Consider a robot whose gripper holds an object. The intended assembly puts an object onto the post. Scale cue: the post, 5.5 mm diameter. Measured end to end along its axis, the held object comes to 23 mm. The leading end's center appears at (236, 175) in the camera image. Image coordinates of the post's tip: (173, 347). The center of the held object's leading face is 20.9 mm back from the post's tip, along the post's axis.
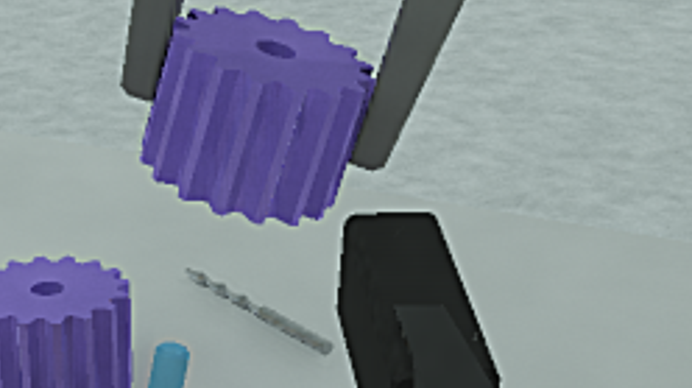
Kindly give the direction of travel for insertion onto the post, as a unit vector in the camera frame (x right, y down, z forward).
[-0.16, 0.90, 0.40]
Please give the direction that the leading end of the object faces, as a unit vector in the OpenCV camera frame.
[-0.23, 0.83, 0.51]
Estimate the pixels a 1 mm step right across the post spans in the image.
6.4
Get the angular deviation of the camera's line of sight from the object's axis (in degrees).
66
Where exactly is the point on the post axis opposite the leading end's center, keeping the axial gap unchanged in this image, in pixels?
(197, 223)
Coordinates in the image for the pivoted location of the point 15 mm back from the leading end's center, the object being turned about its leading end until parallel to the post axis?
(254, 88)
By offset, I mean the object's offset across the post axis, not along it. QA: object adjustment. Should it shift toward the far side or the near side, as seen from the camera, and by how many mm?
Near side, 28.3 mm
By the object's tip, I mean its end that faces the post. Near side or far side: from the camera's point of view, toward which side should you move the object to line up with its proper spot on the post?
Near side
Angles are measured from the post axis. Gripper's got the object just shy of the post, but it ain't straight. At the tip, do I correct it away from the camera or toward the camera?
Toward
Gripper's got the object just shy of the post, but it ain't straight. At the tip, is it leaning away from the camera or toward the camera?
Away
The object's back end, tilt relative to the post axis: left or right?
right
